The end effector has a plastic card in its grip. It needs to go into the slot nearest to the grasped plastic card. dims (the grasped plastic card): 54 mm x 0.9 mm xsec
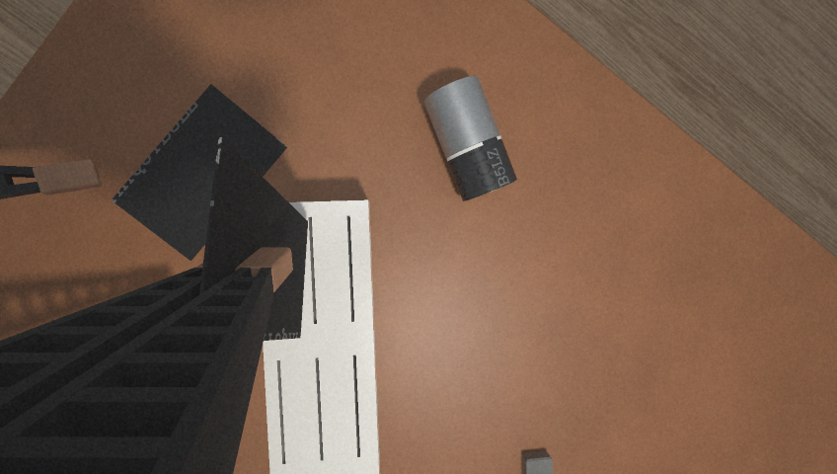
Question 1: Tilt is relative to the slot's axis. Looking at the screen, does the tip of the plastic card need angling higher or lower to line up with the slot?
Higher
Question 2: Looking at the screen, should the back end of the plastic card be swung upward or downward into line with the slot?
downward
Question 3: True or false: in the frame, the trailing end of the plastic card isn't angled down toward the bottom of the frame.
True
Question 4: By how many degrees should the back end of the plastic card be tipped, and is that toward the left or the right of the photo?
6°, toward the right.
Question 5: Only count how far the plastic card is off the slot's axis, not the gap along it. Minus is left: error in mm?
-1.3 mm
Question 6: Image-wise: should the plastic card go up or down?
Up
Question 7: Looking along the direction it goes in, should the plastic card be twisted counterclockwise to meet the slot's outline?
Yes.
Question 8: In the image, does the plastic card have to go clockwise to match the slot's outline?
No.
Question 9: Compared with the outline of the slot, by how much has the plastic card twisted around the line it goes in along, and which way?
Clockwise, 3°.
